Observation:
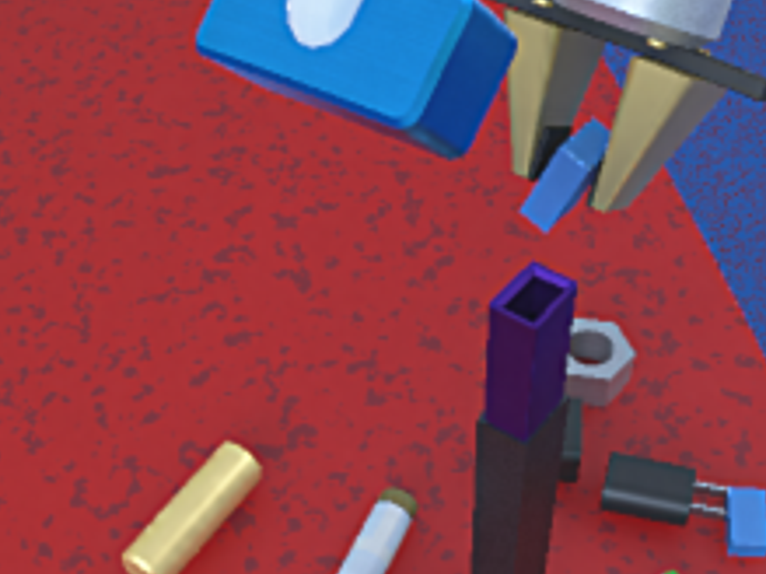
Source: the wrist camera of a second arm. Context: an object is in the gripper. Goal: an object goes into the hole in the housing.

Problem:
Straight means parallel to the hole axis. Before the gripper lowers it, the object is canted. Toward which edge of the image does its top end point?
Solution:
Right
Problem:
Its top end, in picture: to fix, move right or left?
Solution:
left
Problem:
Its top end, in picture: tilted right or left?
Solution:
right
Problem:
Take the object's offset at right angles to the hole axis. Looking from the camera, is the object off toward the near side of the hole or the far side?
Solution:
Far side
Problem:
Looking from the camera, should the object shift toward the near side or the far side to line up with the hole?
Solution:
Near side
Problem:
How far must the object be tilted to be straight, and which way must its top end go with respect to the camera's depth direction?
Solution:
12 degrees, top end away from the camera
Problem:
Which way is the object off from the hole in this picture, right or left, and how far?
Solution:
Right, 2.2 mm
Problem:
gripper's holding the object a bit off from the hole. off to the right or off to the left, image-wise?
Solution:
to the right
